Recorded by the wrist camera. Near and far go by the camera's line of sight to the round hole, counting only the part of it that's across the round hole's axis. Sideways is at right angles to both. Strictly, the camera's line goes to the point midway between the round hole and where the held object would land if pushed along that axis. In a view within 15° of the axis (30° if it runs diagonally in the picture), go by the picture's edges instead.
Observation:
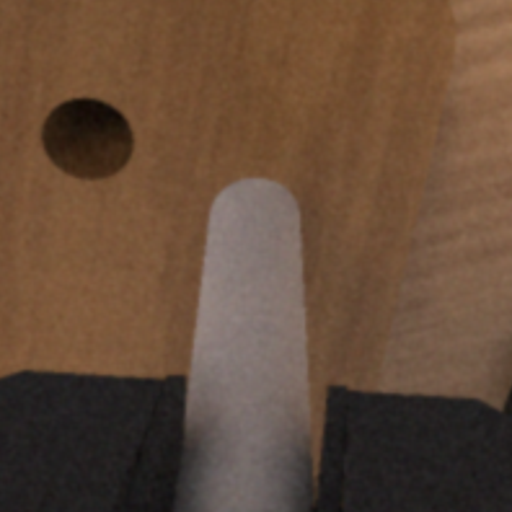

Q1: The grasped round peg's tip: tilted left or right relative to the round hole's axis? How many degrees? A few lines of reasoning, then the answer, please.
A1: Tip at (255, 212)
30 mm back along its center line: (247, 435)
If it were straight, that would be at (196, 430)
The difference has a component of 47.9 px right
At about 16.75 px/mm, that's 47.9 / 16.75 = 2.9 mm
Its rear end leans asin(2.9 / 30) = 6° that way, so its tip points left
Answer: 6° left
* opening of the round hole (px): (88, 139)
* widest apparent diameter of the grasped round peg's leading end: 63 px
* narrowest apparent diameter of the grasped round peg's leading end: 55 px
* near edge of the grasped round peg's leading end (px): (268, 186)
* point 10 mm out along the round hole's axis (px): (55, 184)
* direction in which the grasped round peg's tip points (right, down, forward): [-0.19, -0.34, 0.92]
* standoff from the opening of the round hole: 7.3 mm
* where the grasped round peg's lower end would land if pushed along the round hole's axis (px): (264, 178)
